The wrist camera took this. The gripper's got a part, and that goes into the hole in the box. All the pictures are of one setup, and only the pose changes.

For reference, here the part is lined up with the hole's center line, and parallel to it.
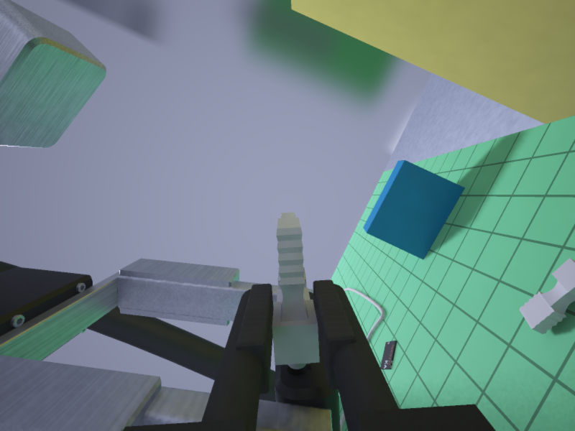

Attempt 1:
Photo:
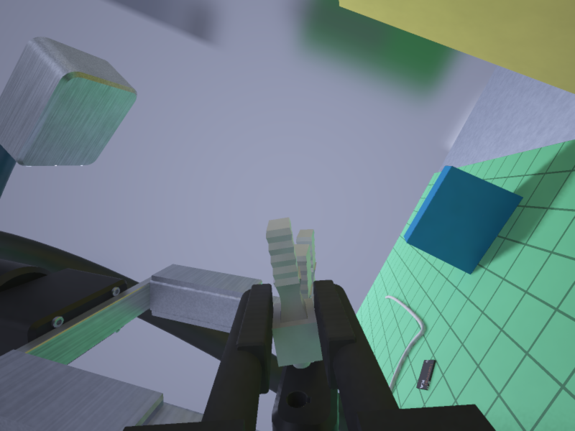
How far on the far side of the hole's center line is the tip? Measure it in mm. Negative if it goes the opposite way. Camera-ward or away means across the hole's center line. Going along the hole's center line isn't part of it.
4
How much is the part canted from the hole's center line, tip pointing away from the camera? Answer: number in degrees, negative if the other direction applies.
0

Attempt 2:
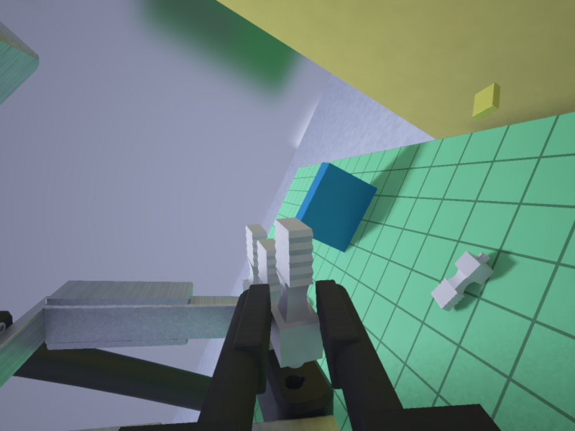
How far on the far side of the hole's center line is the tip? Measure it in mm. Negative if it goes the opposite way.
-3
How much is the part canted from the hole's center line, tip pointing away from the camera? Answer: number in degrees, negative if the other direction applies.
0

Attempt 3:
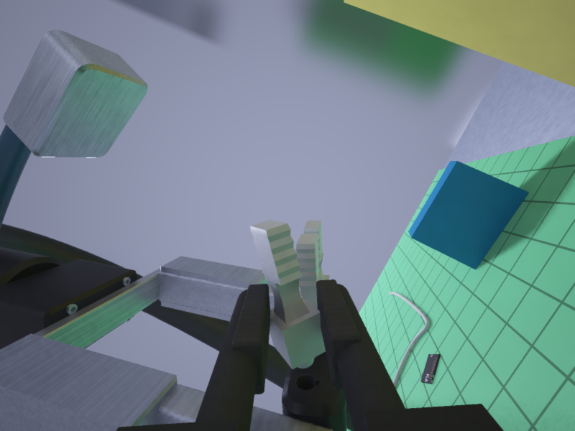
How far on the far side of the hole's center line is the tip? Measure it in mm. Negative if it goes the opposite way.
0
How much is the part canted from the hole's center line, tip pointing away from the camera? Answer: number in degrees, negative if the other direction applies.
-1

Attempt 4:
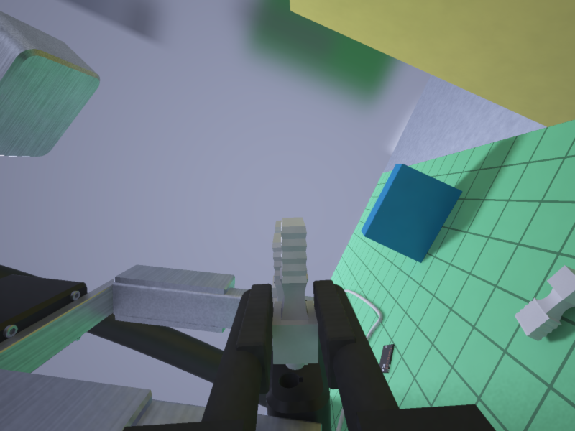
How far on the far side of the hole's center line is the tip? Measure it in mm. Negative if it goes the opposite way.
0
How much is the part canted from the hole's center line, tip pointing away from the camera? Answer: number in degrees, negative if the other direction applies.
-1

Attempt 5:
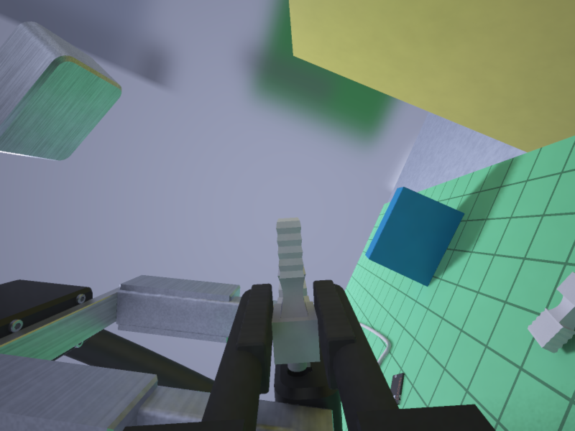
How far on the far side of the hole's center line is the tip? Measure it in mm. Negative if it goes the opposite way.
0
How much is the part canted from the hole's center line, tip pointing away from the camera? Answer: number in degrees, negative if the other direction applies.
0

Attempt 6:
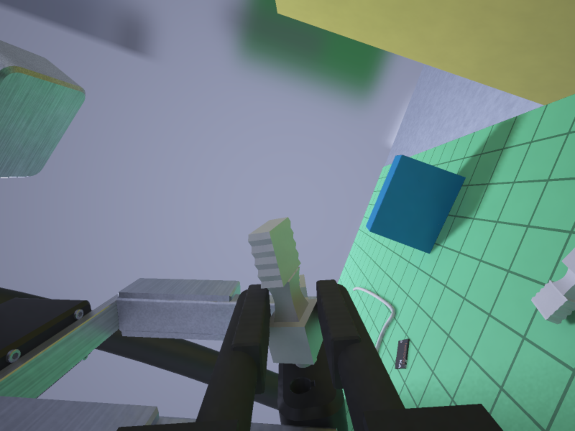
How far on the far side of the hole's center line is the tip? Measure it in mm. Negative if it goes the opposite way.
5
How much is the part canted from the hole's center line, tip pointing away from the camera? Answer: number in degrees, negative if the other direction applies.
1

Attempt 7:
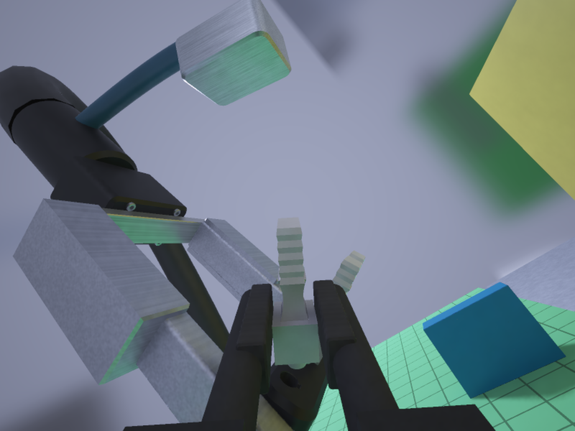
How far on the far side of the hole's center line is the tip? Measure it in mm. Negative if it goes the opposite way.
-2
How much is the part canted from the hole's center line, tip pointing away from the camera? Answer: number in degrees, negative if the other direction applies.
13
